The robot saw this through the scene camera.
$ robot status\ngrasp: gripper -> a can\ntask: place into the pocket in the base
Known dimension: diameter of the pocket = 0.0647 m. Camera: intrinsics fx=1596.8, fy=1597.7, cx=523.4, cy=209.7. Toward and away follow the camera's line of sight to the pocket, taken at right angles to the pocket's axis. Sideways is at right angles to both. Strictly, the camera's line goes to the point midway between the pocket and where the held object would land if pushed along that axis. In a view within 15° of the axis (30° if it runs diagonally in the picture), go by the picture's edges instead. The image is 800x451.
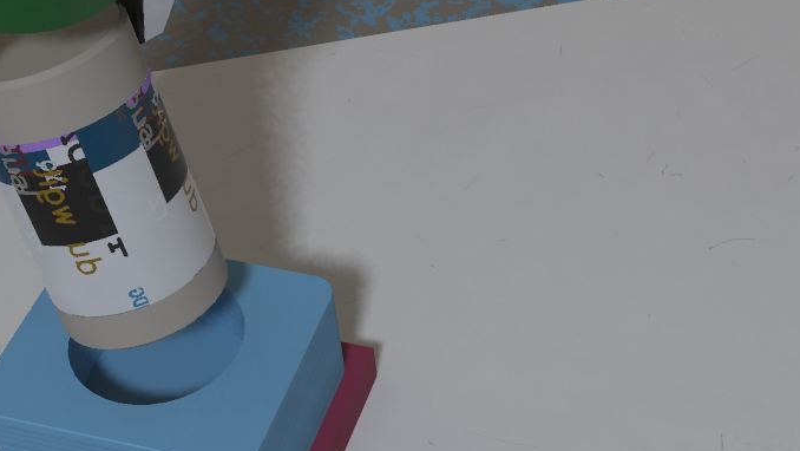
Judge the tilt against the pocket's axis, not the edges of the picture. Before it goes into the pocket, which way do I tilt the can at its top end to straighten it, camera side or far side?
Camera side

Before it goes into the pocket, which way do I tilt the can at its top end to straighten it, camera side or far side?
Camera side

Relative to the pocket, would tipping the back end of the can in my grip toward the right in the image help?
Yes
